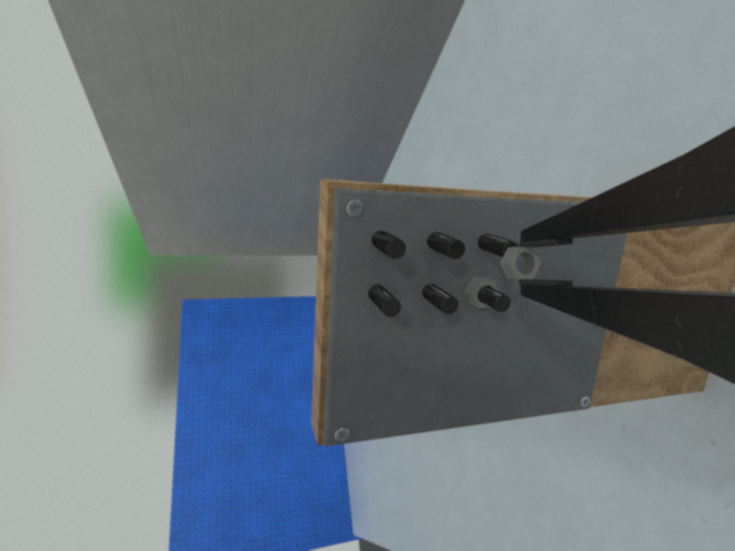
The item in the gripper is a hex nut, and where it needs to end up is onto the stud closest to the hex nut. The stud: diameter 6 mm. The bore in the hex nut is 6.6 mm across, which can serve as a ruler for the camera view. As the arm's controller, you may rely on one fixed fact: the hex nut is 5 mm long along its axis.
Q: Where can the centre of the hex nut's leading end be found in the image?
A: (515, 263)
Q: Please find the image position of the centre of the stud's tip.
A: (511, 250)
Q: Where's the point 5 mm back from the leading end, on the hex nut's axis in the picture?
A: (525, 263)
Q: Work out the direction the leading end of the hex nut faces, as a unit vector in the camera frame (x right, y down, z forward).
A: [-0.28, 0.00, 0.96]
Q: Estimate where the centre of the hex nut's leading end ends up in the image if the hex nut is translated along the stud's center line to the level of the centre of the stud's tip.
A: (511, 262)
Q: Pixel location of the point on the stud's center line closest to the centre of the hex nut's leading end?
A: (514, 251)
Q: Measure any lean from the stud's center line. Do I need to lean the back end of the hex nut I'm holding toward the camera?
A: No.
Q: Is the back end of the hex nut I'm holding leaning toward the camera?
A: Yes.
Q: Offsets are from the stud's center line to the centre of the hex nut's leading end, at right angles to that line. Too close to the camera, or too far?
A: Too far.
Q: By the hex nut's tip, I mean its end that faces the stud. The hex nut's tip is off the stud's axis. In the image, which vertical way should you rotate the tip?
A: Up
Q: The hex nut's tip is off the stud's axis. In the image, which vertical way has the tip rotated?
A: Down
